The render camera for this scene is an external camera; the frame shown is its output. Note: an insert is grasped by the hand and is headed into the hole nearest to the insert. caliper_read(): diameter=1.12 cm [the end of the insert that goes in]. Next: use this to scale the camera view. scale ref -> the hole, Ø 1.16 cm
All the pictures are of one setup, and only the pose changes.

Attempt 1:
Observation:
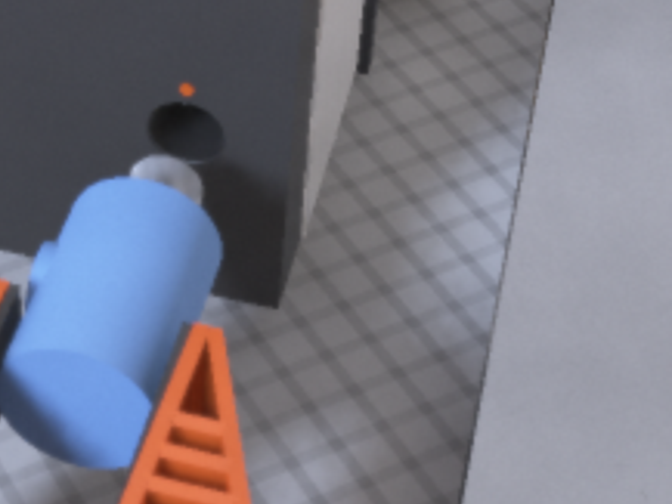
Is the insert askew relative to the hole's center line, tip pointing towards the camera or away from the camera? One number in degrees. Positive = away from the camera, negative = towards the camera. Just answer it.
0
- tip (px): (167, 182)
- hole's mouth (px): (185, 133)
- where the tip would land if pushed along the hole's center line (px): (186, 133)

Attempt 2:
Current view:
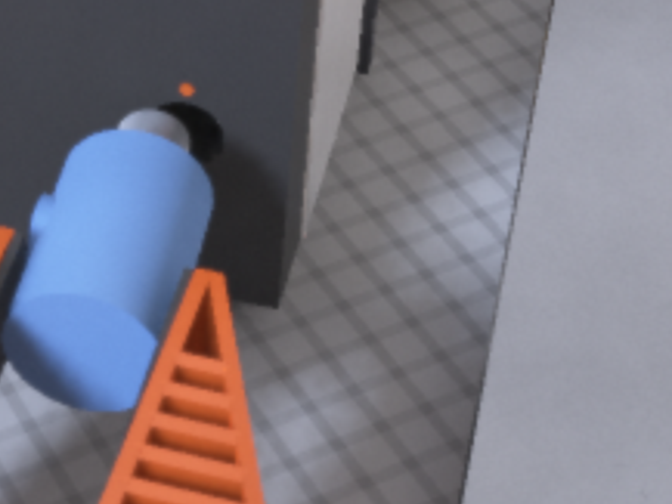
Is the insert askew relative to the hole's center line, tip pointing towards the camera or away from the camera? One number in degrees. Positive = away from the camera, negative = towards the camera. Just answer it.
2
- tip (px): (155, 136)
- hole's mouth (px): (185, 133)
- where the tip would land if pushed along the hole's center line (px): (158, 127)

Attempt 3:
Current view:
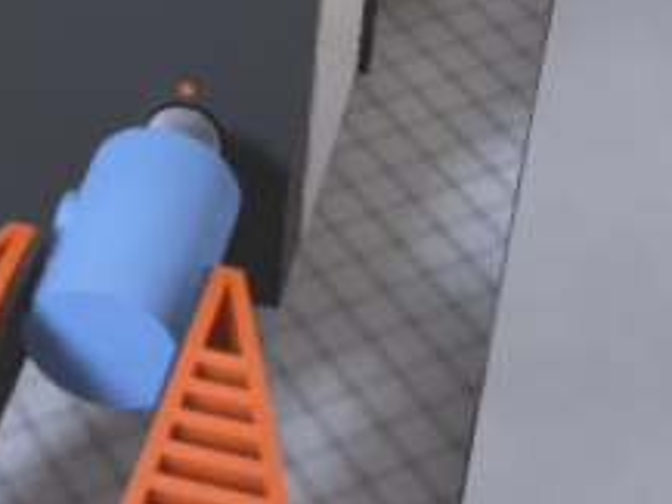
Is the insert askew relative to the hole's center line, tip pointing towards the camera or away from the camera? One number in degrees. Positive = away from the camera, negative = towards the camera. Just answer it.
0
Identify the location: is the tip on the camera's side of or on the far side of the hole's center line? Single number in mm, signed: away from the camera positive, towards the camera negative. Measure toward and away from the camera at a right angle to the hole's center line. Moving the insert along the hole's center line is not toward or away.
0.0
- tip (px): (185, 134)
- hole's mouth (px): (185, 133)
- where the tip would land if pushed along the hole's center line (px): (185, 133)

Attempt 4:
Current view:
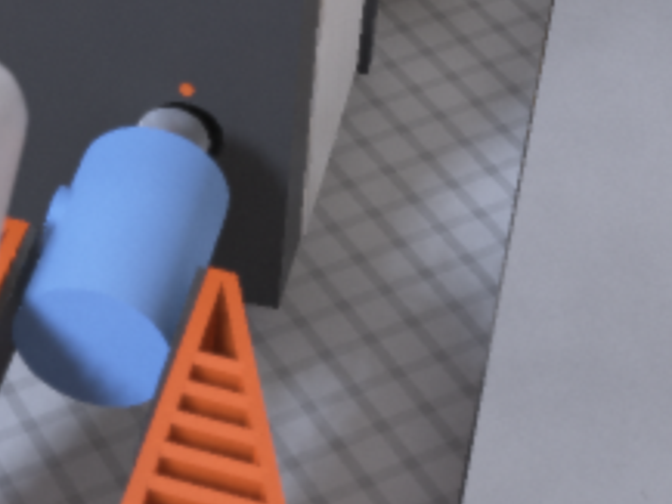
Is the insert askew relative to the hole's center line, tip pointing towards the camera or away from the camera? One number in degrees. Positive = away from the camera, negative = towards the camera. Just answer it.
1
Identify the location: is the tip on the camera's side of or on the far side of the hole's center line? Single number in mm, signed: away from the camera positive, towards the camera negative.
0.9
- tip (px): (173, 134)
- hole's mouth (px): (185, 133)
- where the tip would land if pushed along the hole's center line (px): (174, 133)

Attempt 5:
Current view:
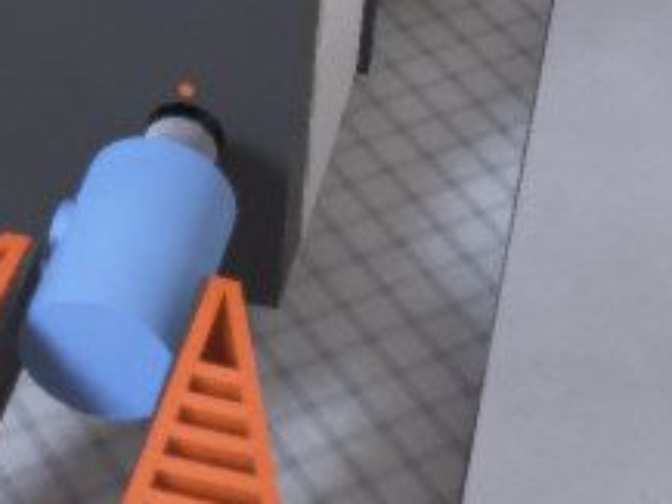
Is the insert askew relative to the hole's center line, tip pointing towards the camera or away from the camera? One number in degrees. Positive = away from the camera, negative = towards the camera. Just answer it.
0
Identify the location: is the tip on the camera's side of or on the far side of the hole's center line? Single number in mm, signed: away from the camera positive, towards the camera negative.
0.2
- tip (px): (181, 144)
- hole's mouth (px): (185, 133)
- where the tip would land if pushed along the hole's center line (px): (185, 134)

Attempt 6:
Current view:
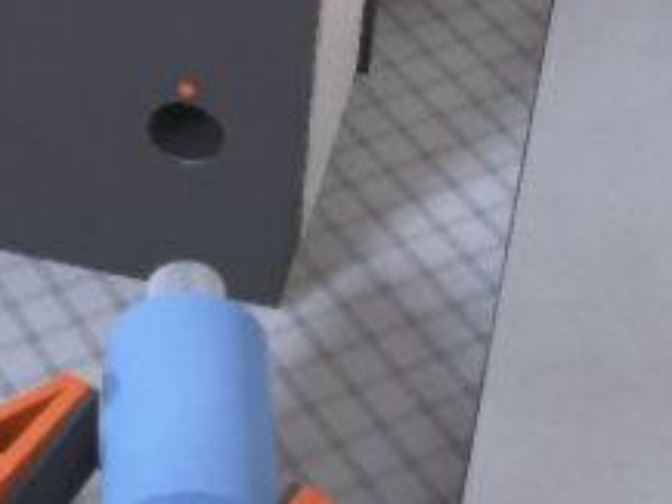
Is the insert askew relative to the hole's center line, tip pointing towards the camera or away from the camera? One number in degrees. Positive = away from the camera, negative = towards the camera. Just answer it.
4
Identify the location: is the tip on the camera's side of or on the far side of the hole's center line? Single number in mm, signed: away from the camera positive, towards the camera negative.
3.6
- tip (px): (185, 287)
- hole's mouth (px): (185, 133)
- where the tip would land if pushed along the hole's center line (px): (228, 168)

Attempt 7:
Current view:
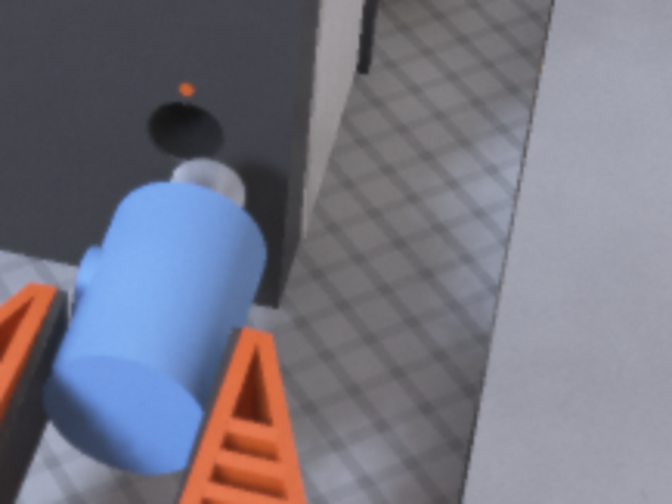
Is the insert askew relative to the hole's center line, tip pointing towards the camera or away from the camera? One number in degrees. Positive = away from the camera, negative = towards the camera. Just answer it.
0
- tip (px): (209, 186)
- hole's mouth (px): (185, 133)
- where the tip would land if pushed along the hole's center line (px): (225, 142)

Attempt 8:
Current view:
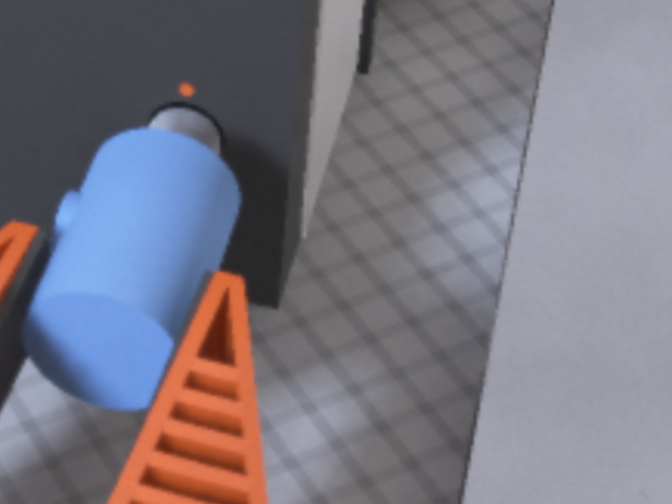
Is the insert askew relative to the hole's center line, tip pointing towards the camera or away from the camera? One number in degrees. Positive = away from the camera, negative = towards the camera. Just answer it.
0
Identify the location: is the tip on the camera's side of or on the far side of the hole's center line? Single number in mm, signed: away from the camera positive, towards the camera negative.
0.2
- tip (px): (185, 135)
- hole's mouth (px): (185, 133)
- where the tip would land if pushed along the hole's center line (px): (186, 134)
